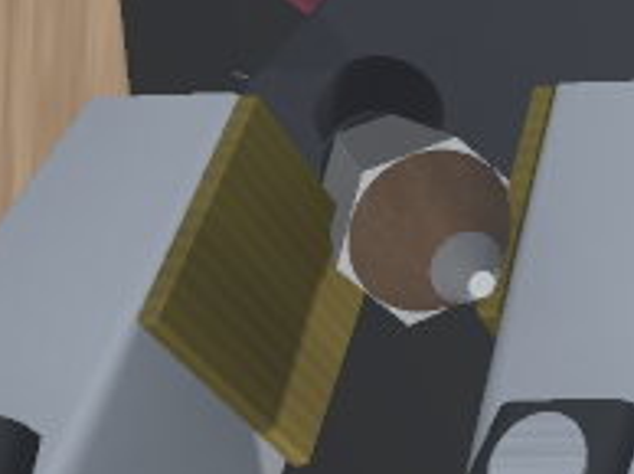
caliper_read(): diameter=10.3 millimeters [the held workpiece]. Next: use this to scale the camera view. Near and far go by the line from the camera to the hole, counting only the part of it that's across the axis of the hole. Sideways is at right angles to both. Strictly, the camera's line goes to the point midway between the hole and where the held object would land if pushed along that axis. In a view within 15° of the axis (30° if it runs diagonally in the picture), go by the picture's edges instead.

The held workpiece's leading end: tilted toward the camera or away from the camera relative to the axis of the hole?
away

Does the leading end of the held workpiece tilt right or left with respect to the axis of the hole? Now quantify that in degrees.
left, 4°

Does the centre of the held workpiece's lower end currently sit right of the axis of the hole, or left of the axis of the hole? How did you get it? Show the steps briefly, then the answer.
Leading end at (372, 161), hole at (379, 114)
Gap along the axis ≈ 8.3 mm
Pushed straight in, it lands at (398, 124)
Its miss has a component of 21.7 px right
Scale that way ≈ 9.07 px/mm
Offset = 21.7 / 9.07 = 2.4 mm
Final answer: right

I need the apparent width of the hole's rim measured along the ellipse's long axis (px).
130 px

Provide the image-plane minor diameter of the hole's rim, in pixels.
115 px

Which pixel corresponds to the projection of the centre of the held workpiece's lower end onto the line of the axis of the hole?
(352, 150)
